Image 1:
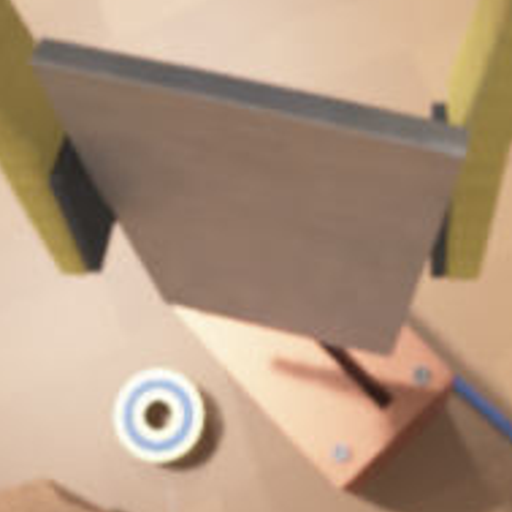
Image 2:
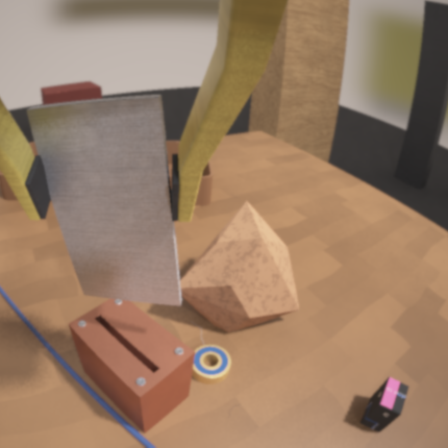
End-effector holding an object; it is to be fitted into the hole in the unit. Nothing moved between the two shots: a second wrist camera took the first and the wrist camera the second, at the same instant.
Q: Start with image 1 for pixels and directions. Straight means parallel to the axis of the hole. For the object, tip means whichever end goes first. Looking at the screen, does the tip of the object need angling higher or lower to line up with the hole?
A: Higher
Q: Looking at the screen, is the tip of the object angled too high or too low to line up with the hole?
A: Too low
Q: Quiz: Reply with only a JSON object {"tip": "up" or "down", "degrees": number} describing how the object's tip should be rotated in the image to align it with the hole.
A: {"tip": "up", "degrees": 2}
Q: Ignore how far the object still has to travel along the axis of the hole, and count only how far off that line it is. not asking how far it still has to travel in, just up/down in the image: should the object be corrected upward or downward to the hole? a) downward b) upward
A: b
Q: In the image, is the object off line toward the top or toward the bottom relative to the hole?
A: Toward the bottom
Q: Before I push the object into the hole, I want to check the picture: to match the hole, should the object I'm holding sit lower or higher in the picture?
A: higher
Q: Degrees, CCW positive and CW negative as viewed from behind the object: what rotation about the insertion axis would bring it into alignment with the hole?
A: -34°
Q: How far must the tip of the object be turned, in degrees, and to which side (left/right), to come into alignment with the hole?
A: 6 degrees, right
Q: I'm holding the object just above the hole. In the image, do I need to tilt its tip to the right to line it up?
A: Yes
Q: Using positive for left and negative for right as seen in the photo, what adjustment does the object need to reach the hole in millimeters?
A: -4.6 mm
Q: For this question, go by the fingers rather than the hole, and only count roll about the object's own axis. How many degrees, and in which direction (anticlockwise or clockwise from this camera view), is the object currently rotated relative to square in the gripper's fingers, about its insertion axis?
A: 11°, clockwise
